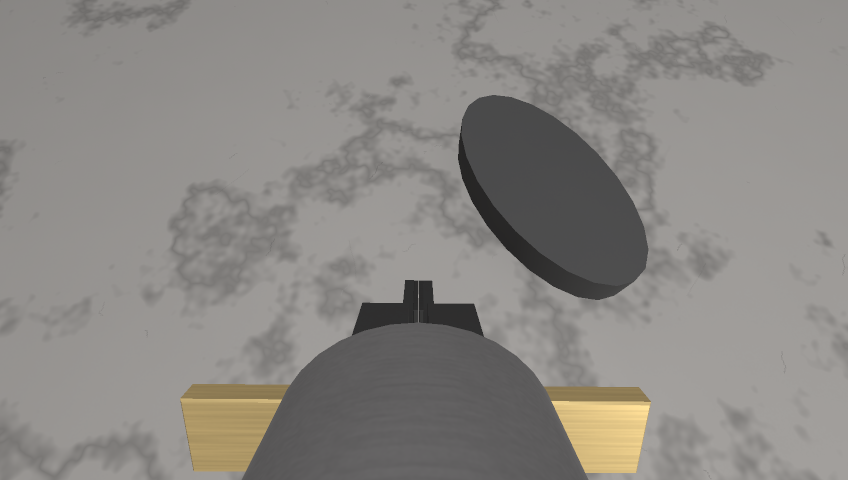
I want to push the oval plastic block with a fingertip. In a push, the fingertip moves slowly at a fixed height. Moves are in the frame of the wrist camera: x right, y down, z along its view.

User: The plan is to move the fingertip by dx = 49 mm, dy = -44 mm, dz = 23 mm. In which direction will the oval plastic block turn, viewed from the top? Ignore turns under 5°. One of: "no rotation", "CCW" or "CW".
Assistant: no rotation
